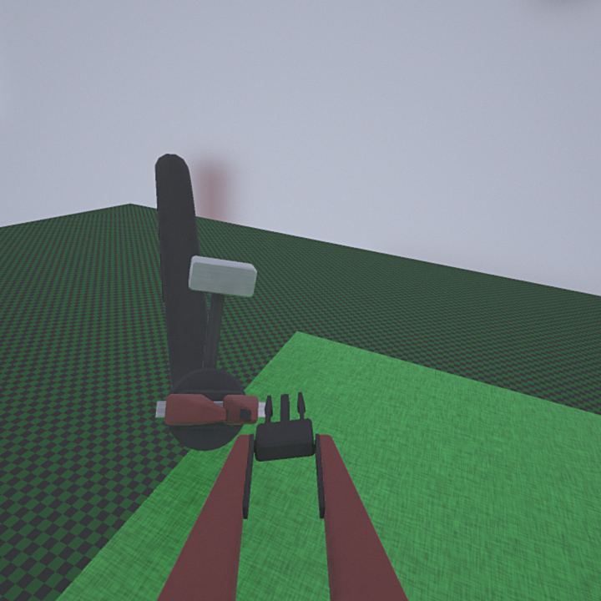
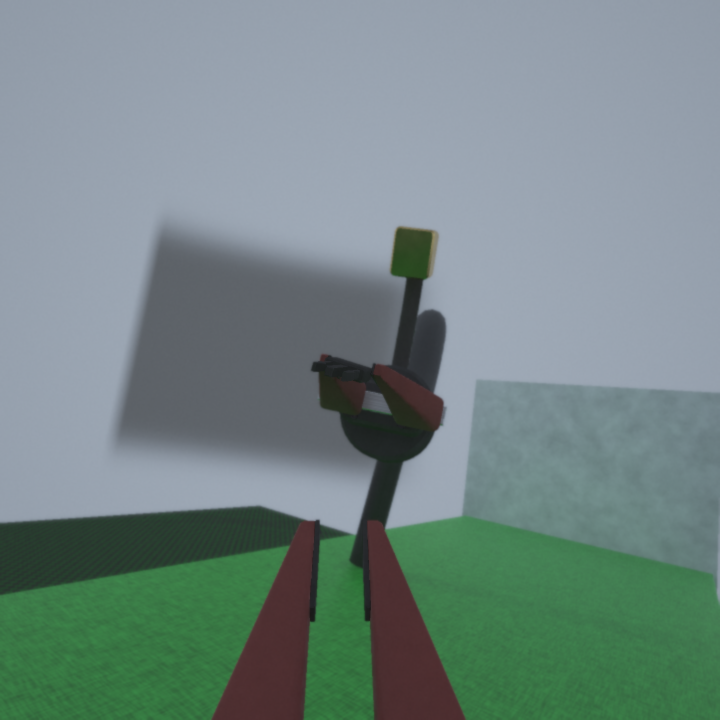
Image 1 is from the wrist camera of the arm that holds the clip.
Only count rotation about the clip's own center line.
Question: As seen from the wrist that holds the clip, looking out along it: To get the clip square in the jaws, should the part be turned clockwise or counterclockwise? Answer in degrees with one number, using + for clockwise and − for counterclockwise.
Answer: 7
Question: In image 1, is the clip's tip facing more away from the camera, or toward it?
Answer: away
